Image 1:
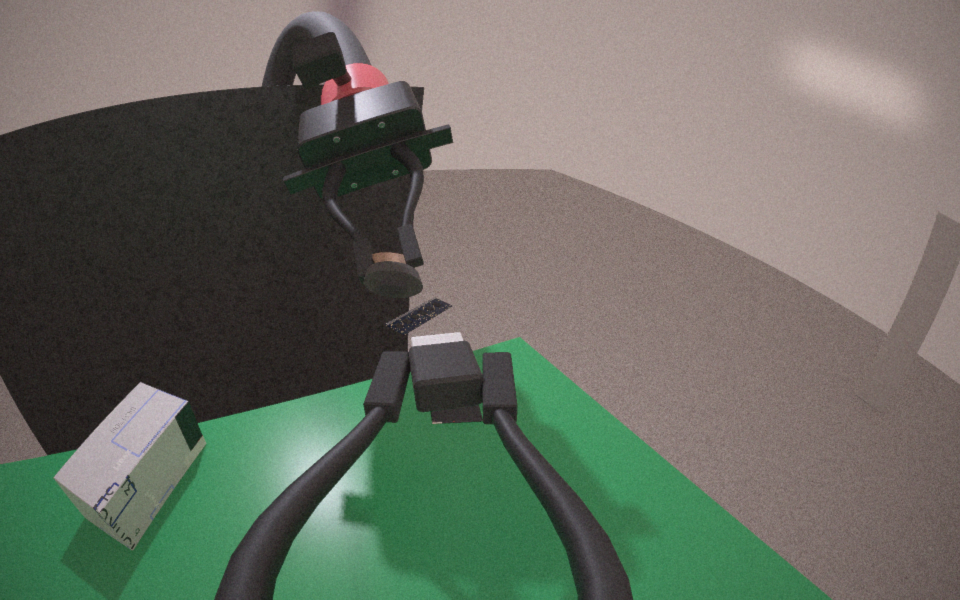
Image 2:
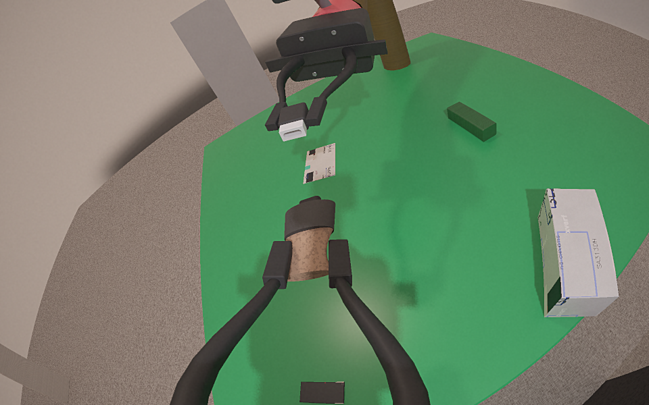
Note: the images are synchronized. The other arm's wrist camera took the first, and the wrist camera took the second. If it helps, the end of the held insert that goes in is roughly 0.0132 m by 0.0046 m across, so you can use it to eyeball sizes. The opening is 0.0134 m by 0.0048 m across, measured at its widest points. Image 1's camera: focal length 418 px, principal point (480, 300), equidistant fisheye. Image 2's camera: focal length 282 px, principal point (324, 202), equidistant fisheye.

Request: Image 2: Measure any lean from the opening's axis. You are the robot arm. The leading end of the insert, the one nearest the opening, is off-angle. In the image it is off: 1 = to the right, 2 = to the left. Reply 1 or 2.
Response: 1

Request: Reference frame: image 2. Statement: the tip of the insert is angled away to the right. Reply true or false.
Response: true

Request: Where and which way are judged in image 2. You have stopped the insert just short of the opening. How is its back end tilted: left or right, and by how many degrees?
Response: Left, 2°

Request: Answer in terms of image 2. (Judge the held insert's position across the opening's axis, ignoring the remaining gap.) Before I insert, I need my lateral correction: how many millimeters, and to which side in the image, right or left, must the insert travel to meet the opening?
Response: 13.0 mm, left

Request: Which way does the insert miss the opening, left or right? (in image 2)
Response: right

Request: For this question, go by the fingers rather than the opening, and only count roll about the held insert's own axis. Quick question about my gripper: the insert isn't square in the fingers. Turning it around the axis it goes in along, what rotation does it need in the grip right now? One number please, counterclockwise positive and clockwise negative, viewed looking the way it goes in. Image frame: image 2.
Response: -26°

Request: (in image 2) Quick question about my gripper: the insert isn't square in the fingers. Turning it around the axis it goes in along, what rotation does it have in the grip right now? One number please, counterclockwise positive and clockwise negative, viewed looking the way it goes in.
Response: 26°

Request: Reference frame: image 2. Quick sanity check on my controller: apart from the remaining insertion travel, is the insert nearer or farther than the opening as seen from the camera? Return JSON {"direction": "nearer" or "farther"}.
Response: {"direction": "nearer"}

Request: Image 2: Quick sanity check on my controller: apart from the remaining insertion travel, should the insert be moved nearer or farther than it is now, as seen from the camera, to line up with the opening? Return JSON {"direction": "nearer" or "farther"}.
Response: {"direction": "farther"}

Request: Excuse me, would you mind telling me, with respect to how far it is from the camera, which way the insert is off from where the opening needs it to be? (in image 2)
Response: Too near the camera

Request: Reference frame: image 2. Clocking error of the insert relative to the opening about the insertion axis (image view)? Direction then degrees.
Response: CCW 12 deg
